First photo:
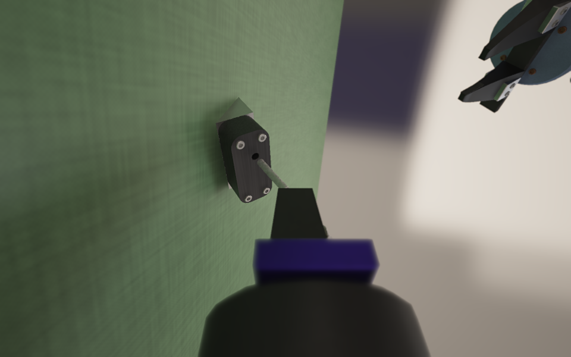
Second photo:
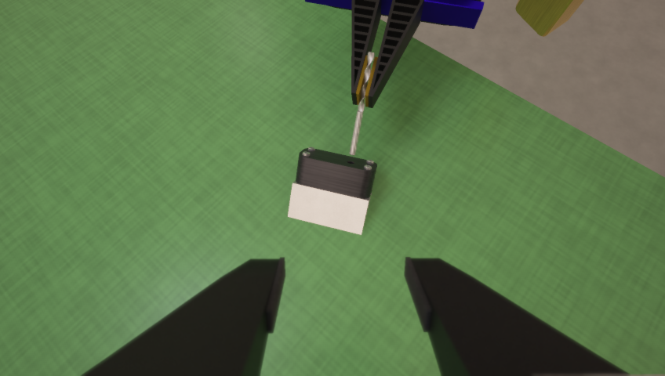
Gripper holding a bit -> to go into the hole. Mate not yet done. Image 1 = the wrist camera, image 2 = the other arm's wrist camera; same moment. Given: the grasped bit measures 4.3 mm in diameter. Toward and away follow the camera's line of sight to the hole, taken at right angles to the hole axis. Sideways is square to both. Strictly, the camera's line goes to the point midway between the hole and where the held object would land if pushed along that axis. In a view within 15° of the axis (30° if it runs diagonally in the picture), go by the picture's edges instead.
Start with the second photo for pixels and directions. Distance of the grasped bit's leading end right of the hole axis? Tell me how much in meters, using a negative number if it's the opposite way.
0.000
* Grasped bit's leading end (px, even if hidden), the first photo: [259, 161]
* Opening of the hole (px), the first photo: [255, 156]
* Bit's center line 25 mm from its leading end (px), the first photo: [281, 184]
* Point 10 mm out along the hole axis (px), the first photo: [263, 165]
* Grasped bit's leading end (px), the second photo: [352, 154]
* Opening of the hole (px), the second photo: [350, 162]
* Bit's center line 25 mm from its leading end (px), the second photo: [358, 119]
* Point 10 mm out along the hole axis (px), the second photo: [353, 148]
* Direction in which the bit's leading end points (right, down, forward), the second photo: [-0.16, 0.91, 0.37]
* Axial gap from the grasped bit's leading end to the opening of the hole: 0.006 m
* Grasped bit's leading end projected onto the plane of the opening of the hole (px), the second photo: [350, 162]
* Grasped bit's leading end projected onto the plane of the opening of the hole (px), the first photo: [255, 156]
